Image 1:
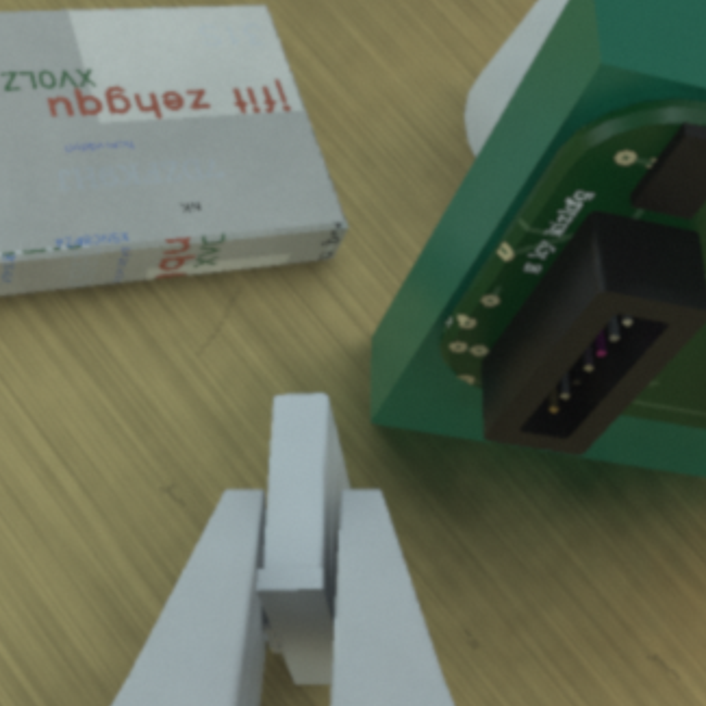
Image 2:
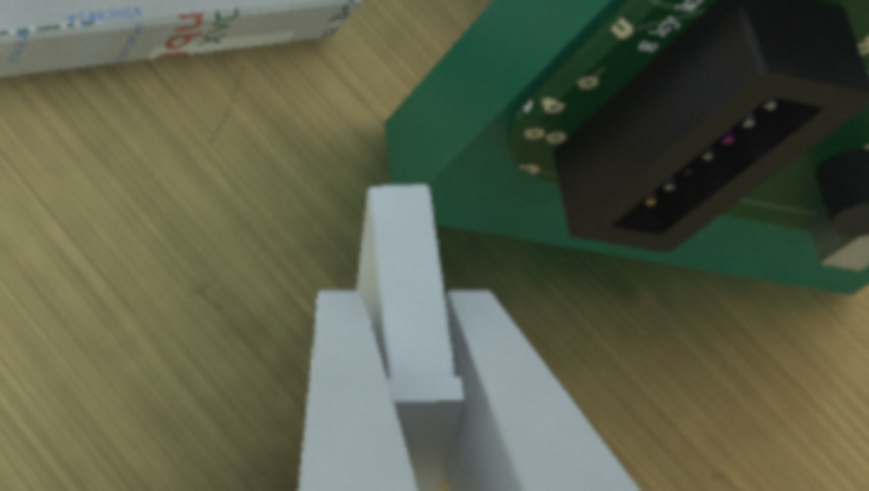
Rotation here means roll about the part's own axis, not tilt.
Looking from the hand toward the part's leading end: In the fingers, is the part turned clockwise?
No
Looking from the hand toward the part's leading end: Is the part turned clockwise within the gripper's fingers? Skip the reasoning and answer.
No
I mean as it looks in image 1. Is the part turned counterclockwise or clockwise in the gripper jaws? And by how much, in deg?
Counterclockwise, 5 degrees
